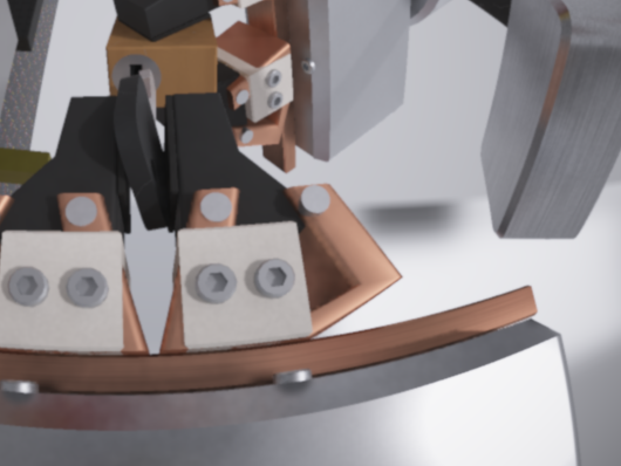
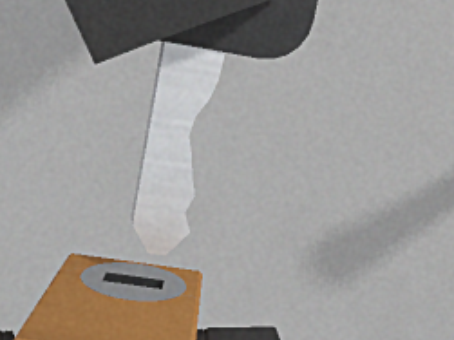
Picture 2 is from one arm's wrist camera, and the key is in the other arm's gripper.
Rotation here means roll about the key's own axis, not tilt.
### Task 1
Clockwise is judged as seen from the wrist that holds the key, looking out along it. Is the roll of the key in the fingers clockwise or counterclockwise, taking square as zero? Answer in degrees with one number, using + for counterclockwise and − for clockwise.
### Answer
+13

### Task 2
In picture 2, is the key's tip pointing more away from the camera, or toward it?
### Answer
Away
